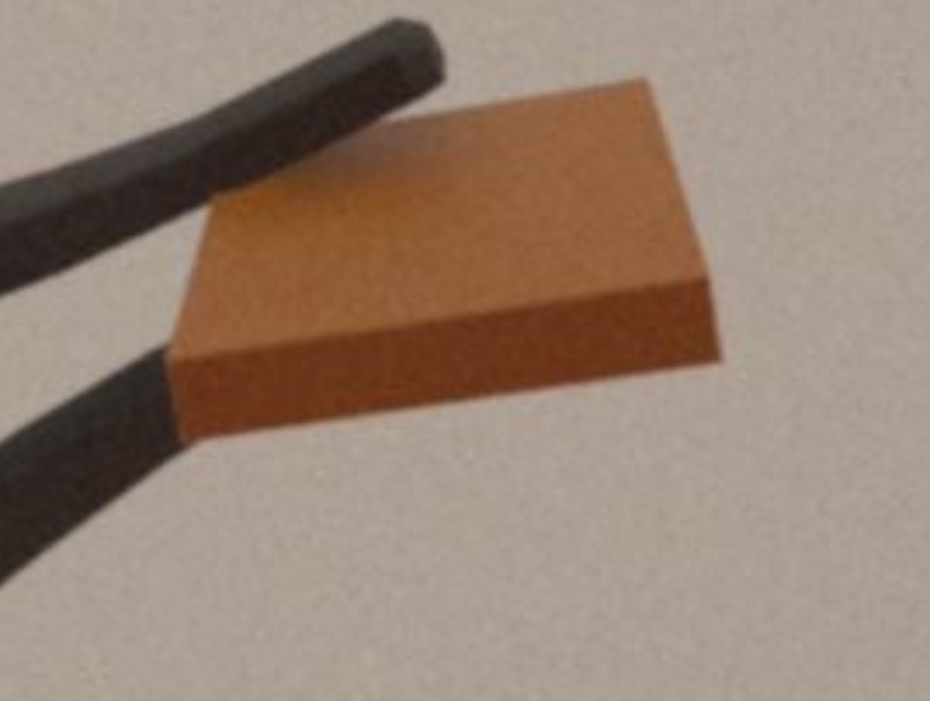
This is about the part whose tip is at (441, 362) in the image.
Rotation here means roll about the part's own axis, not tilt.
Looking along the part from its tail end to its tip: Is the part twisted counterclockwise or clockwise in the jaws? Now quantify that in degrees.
Counterclockwise, 17°
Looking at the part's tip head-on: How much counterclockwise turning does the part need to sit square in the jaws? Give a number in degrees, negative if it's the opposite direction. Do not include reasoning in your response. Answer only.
+17
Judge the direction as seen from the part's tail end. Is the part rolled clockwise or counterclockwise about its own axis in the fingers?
Counterclockwise
